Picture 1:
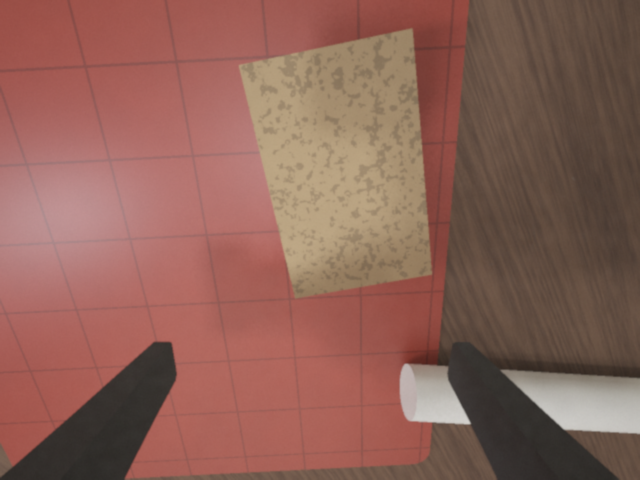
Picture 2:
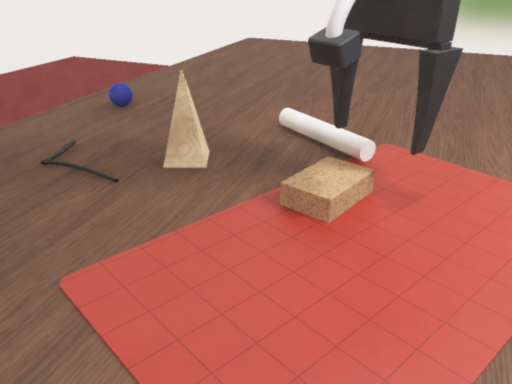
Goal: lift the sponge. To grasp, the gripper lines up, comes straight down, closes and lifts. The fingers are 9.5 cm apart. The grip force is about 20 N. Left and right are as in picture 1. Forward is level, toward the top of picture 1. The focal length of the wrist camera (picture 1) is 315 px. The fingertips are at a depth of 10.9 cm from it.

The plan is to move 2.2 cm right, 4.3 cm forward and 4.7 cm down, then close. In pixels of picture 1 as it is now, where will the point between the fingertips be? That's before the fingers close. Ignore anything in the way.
(362, 206)

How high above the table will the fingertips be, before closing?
1.1 cm

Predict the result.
It's held firmly, and lifts cleanly.
